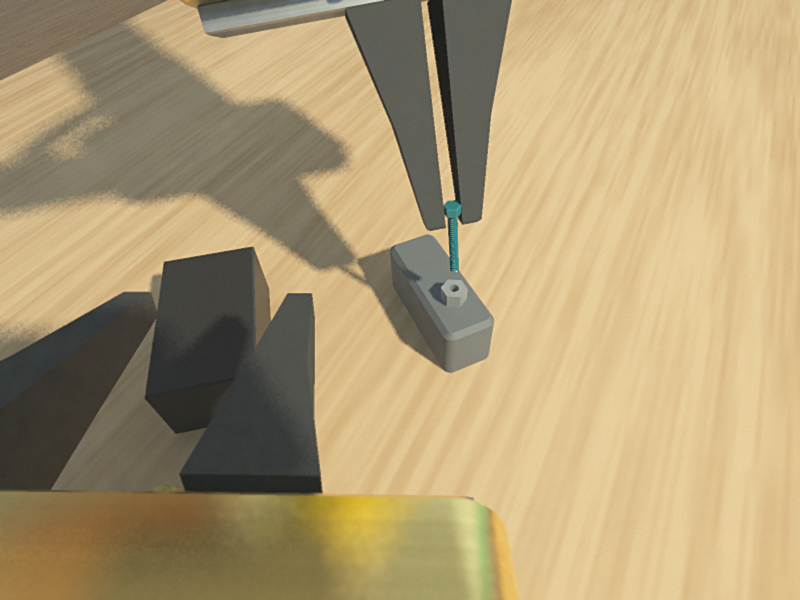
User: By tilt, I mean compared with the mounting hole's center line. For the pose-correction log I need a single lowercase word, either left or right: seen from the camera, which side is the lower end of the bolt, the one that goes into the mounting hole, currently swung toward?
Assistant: right
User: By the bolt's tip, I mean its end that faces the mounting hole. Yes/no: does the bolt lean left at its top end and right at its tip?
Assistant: yes
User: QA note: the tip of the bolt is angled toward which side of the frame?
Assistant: Right
